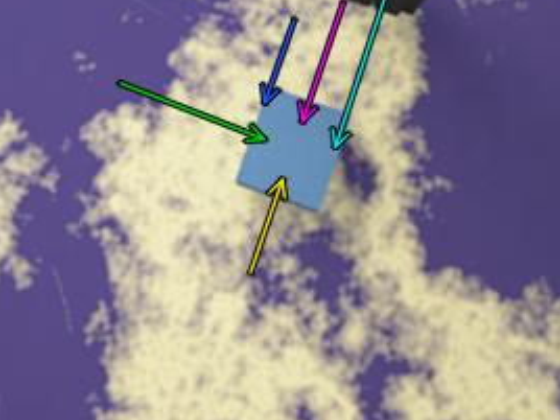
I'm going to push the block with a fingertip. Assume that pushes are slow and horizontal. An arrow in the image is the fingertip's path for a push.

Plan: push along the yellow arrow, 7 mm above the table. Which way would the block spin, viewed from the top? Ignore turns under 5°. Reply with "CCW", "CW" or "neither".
neither
